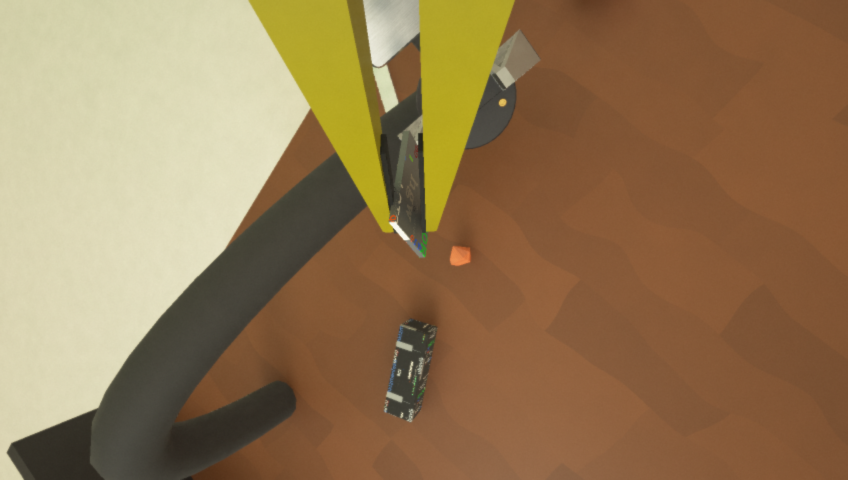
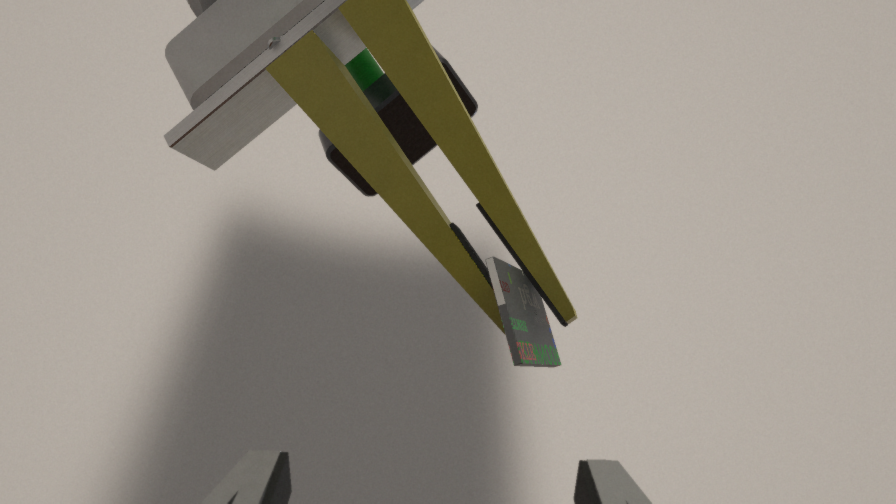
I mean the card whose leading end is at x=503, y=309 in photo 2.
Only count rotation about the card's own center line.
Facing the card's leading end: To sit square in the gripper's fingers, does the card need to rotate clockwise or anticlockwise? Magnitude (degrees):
Anticlockwise, 19°
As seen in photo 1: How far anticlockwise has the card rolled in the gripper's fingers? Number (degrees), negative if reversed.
19
